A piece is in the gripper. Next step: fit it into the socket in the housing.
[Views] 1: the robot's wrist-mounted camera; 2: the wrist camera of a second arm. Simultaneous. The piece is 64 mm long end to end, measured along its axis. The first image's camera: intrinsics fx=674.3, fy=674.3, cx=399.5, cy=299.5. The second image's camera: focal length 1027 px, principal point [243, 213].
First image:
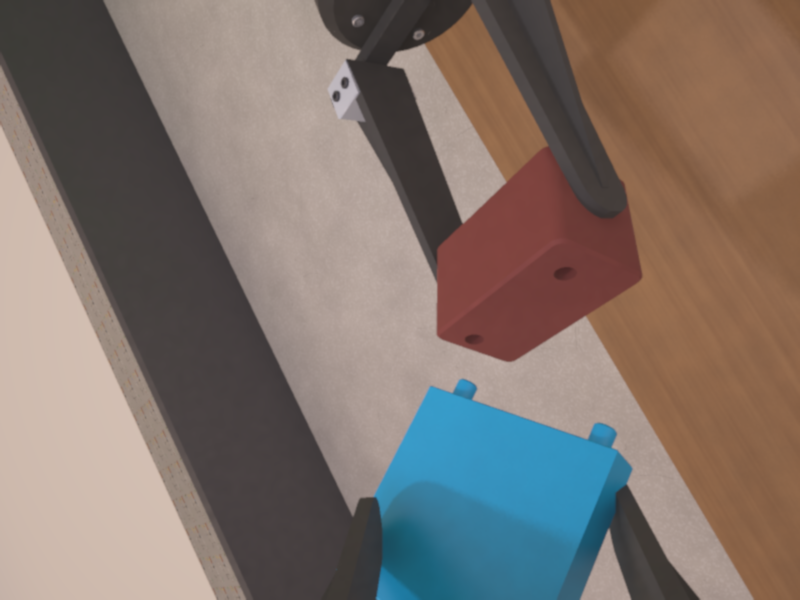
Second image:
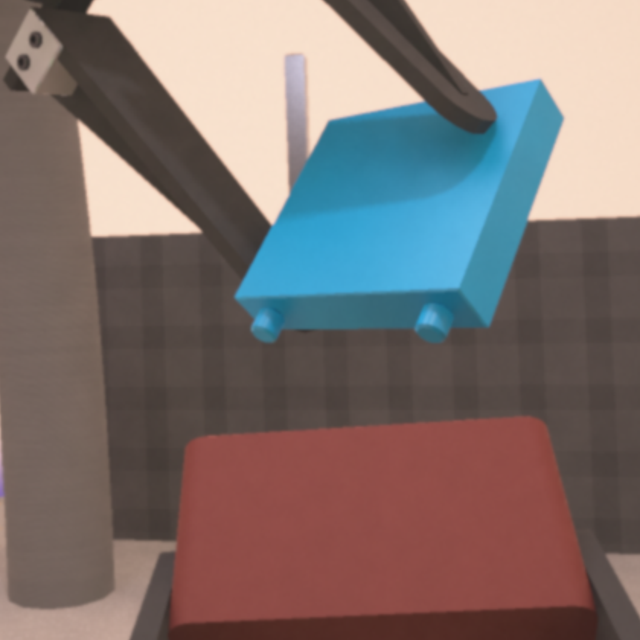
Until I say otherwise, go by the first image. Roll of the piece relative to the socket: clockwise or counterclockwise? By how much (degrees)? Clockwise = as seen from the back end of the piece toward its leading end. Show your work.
Across its leading end, its midline runs from [461, 380] to [617, 430]
Matched to the socket, that would run from [485, 398] to [591, 408]
So it's rolled about 27° clockwise
Answer: 27° clockwise
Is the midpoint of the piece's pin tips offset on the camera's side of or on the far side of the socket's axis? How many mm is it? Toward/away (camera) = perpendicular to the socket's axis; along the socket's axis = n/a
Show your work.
The first image: leading end at [532, 403], socket at [516, 309]
The second image: leading end at [339, 335], socket at [377, 467]
Let g be the gap along the axis, d the offset away from the first image's camera, and s the offset to the right in the first image
s ≈ 2.7 mm
In the first image it looks 26.2 mm out along the axis: 0.84 g + 0.55 d = 26.2
In the second image it looks 27.0 mm out along the axis: 0.78 g - 0.42 d - 0.47 s = 27.0
Solving: g = 34.0 mm, d = -4.2 mm
Answer: 4.2 mm to the camera's side
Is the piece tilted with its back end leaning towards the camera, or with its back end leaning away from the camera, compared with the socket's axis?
Away
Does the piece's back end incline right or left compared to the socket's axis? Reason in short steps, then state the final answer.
Leading end at [532, 403]
50 mm back along its center line: [452, 575]
If it were straight, that would be at [546, 597]
The difference has a component of 94.9 px left
At about 4.1 px/mm, that's 94.9 / 4.1 = 23.1 mm
Its back end leans asin(23.1 / 50) = 28° that way, so its leading end points right
Answer: Left
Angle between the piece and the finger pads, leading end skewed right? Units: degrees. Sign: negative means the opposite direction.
30
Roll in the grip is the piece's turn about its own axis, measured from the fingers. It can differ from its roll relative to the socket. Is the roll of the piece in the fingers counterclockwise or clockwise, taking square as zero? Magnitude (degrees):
28° counterclockwise
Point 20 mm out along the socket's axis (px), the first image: [519, 366]
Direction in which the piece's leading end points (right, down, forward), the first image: [0.46, -0.84, 0.27]
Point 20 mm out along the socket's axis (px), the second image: [369, 386]
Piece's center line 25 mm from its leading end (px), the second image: [381, 243]
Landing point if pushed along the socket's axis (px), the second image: [348, 466]
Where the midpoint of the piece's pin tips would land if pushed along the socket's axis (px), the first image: [524, 300]
